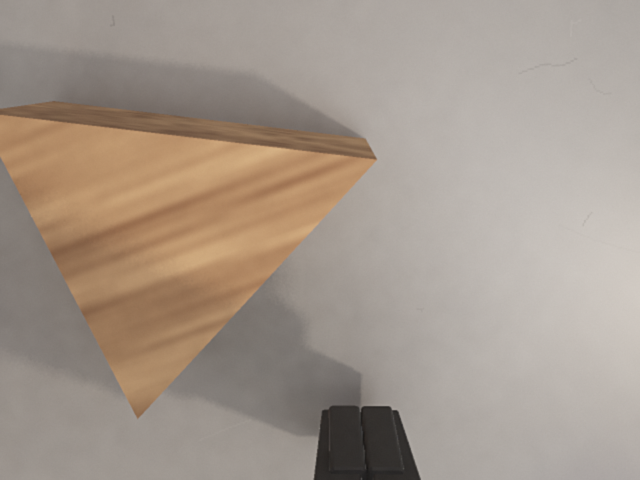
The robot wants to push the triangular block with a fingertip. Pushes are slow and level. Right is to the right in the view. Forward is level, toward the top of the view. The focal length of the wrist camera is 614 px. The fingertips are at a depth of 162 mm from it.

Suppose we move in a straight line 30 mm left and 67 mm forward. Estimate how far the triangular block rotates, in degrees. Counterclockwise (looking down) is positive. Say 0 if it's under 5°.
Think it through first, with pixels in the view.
The push goes from (359, 441) to (235, 194).
In the view, it goes mostly up.
The center of mass is at (182, 218). Projected to the push's height, it's at (187, 212).
The push's line passes right of the center of mass.
Pushing up, right of the center of mass, turns it counterclockwise.
Answer: 25
